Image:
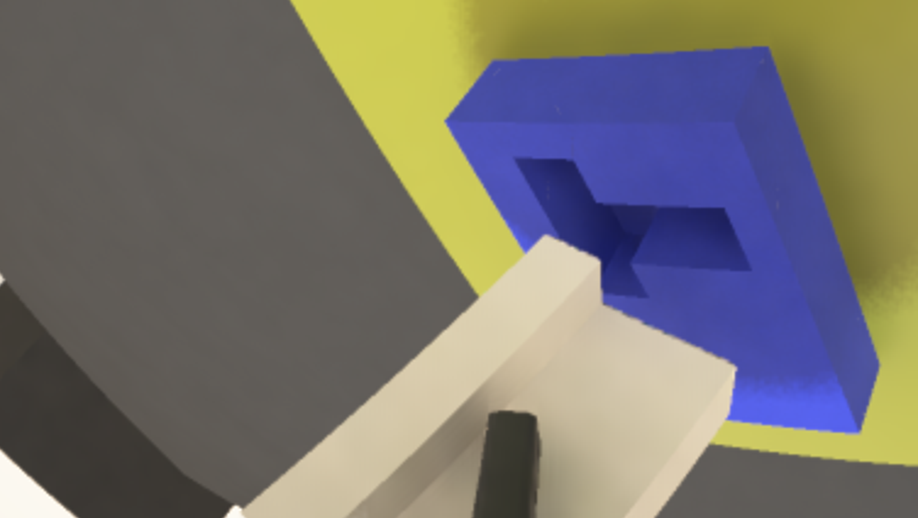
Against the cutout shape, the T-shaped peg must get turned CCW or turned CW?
CCW
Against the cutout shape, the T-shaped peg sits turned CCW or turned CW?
CW
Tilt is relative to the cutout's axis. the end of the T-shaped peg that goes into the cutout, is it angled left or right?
right
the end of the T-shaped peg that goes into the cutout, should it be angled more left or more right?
left
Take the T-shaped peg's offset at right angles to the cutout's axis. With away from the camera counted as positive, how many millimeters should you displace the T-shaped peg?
-2 mm
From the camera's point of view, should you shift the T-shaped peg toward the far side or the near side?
The near side
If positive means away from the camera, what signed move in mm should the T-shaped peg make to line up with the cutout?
-2 mm
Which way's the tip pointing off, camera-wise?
Away from the camera.
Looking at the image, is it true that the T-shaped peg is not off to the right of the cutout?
No
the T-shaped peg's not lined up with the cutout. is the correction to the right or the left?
to the left
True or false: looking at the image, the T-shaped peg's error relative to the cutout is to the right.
True
